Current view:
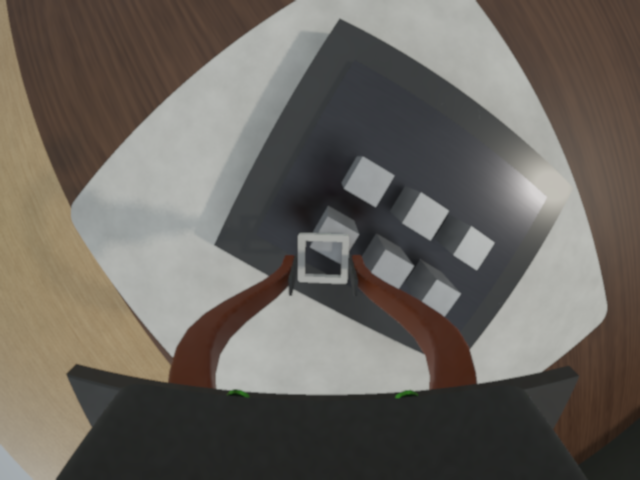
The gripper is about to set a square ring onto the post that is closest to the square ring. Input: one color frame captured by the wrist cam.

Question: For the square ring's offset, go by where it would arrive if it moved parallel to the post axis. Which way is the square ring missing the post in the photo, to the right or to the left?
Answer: It's missing it to the left.
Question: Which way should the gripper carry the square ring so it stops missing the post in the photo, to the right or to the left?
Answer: It should carry it to the right.
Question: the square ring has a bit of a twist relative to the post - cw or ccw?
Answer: ccw
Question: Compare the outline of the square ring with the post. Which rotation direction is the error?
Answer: Counterclockwise
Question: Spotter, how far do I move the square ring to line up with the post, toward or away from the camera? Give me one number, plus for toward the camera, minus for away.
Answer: +10 mm
